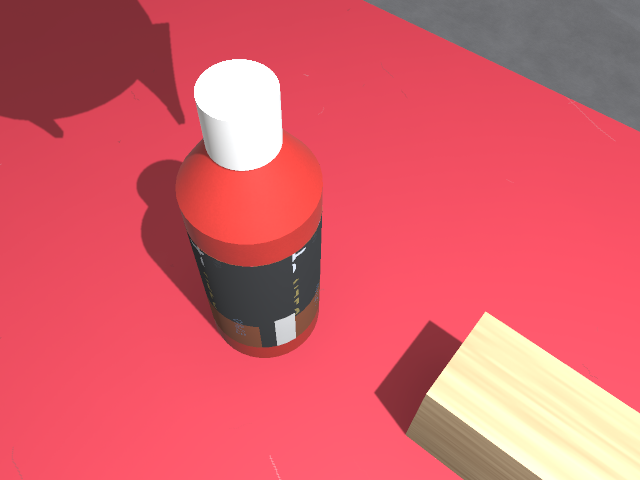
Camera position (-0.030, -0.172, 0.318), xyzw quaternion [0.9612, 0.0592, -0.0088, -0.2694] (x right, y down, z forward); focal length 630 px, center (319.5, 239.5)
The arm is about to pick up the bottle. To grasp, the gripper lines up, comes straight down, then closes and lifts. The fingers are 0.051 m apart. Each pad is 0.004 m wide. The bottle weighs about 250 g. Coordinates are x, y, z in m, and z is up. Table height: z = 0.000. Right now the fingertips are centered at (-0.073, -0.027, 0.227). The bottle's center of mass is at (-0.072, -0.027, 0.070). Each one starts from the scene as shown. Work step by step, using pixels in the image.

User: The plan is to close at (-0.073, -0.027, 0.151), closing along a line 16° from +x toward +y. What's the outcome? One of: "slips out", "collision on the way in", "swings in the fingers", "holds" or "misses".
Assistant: Open fingertips: (166, 133) and (312, 116)
Their height above the table: 0.151 m
Way in: clear.
The fingers overlap it by 0.017 m from their tips.
Width at the pads: 0.027 m
Once gripped, the pads press on it head-on.
Weight: about 250 g
Center of mass: (257, 243), 0.001 m horizontally from the middle of where it's gripped
The pads can hold that.
Answer: holds

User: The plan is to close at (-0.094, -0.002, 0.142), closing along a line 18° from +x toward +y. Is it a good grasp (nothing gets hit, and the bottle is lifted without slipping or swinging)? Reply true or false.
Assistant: Open fingertips: (133, 94) and (266, 77)
Their height above the table: 0.142 m
Way in: clear.
Between the pads: nothing. They close 0.014 m to the side of it.
Answer: false

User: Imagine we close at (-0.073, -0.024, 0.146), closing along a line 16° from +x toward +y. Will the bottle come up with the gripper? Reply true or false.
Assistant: Open fingertips: (169, 134) and (311, 118)
Their height above the table: 0.146 m
Way in: clear.
The fingers overlap it by 0.022 m from their tips.
Width at the pads: 0.027 m
Once gripped, the pads press on it about 5° from head-on.
Weight: about 250 g
Center of mass: (257, 243), 0.003 m horizontally from the middle of where it's gripped
The pads can hold that.
Answer: true
